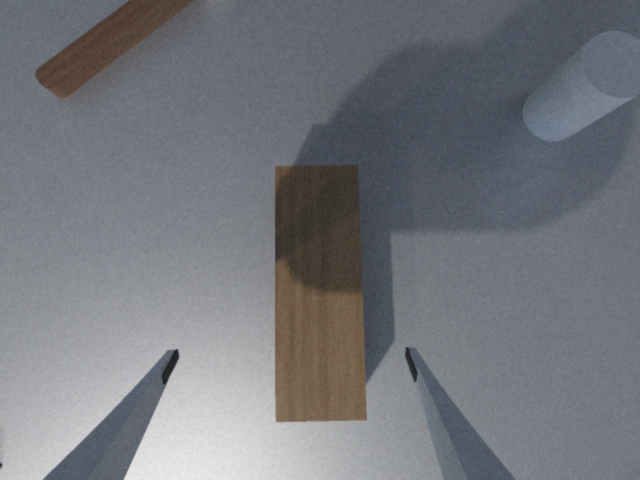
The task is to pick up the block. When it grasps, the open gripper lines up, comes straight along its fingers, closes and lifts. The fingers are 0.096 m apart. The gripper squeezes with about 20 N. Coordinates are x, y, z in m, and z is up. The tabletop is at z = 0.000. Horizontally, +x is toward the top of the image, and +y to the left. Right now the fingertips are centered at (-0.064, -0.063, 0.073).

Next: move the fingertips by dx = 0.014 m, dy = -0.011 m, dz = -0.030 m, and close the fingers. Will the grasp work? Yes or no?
No
